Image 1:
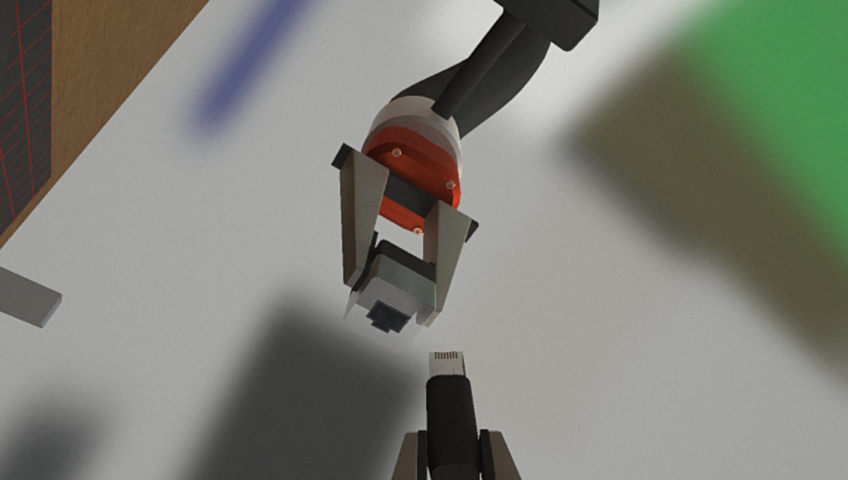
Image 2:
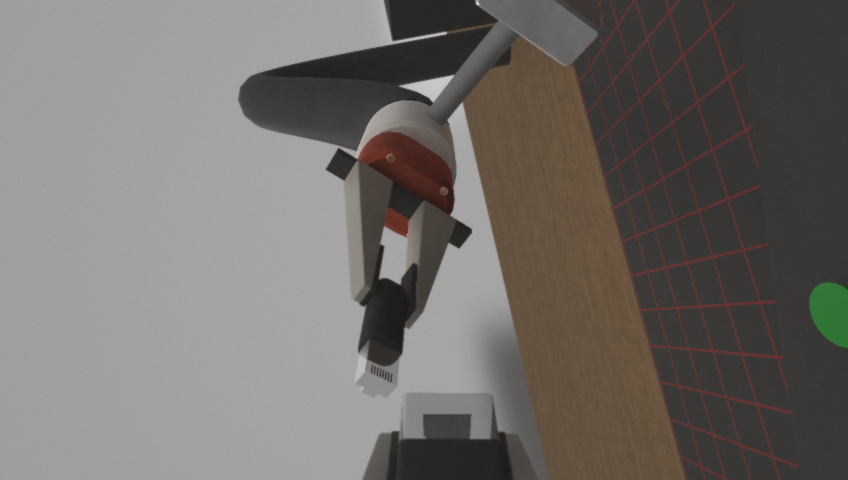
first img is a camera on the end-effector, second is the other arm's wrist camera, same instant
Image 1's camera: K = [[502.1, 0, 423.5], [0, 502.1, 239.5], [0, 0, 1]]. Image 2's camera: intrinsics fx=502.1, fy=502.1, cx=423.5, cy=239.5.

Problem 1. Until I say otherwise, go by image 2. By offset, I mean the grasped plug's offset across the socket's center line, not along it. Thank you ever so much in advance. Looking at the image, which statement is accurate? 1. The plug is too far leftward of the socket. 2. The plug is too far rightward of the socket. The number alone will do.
1
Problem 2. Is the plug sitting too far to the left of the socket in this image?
Yes
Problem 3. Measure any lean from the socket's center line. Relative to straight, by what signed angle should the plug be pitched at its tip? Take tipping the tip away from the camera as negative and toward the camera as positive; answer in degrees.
+4°
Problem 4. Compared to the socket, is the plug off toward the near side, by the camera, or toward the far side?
Toward the near side, 2.6 mm.
